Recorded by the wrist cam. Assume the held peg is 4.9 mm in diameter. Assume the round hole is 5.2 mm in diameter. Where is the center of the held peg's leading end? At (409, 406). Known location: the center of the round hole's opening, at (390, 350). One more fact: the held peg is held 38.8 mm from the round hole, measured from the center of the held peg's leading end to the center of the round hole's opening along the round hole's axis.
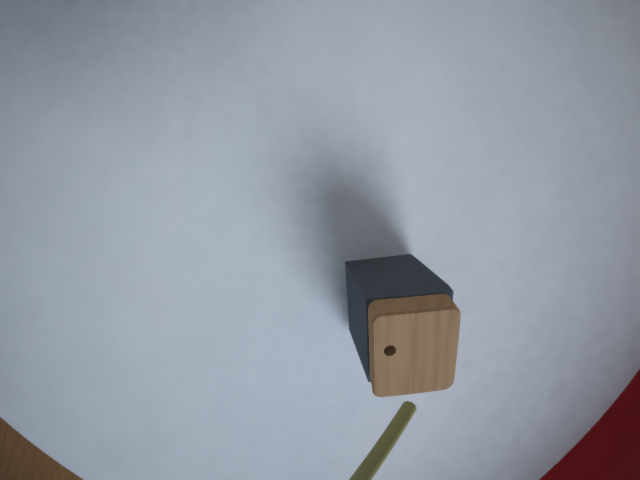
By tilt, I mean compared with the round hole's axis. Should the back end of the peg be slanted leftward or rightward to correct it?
It should be slanted rightward.
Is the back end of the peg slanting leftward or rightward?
It slants leftward.
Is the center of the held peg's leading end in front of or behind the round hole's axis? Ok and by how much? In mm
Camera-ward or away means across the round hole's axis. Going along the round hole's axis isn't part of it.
2.5 mm in front
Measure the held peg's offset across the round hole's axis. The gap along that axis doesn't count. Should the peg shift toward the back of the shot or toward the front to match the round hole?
Toward the back
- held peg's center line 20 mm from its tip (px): (380, 450)
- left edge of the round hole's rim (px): (384, 352)
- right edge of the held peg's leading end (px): (416, 407)
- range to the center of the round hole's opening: 14.9 cm
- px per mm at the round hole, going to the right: 2.4
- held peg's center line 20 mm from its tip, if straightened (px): (421, 452)
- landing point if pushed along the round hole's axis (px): (392, 344)
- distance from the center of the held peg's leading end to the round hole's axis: 2.9 mm
